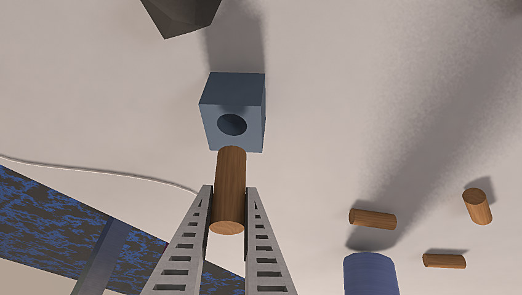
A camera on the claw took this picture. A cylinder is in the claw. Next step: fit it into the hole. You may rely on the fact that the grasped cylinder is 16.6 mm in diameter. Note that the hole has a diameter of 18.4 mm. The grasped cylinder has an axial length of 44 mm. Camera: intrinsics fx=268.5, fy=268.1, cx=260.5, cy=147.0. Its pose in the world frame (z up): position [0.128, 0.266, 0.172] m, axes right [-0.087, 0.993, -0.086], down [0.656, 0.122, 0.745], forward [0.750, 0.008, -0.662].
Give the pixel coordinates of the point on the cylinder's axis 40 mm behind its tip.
(227,220)
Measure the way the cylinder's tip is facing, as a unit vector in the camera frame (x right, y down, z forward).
[-0.01, -0.78, 0.63]
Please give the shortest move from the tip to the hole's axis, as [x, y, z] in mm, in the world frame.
[-5.6, -3.0, 0.0]
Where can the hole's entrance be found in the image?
(231,125)
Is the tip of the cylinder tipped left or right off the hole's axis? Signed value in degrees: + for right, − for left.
-6
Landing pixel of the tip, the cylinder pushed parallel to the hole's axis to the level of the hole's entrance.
(236,132)
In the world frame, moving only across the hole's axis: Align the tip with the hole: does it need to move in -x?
Yes
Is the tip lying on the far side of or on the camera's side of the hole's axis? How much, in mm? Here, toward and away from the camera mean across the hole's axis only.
Far side, 5.1 mm
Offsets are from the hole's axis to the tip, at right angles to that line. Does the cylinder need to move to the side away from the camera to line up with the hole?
No
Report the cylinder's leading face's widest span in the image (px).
29 px
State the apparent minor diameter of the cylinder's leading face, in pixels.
17 px
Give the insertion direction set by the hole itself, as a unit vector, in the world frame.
[0.00, 0.00, -1.00]
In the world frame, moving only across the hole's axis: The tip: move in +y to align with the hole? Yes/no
No
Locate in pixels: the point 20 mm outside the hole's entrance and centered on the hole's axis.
(226,149)
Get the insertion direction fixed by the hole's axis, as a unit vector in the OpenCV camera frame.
[0.09, -0.74, 0.66]
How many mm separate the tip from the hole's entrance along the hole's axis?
18.2 mm
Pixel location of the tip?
(232,154)
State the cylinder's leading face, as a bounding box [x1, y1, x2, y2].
[217, 145, 246, 162]
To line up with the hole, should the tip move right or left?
Left
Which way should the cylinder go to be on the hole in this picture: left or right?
left
